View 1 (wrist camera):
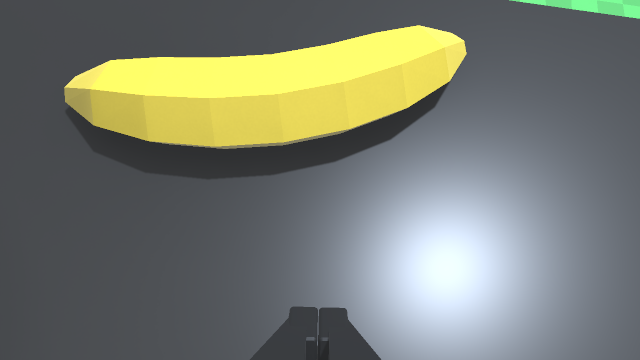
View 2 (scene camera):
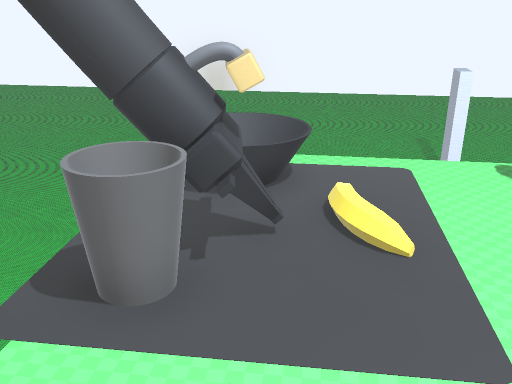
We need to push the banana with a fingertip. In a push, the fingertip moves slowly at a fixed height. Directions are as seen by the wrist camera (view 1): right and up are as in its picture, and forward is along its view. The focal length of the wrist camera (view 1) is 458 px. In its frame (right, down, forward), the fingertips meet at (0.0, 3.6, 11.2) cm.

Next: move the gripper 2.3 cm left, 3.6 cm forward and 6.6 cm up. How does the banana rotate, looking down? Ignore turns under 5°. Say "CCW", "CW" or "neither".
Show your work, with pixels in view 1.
The push goes from (318, 326) to (246, 84).
In view 1, it goes mostly up.
The center of mass is at (276, 91). Projected to the push's height, it's at (275, 87).
The push's line passes left of the center of mass.
Pushing up, left of the center of mass, turns it clockwise.
Answer: CW
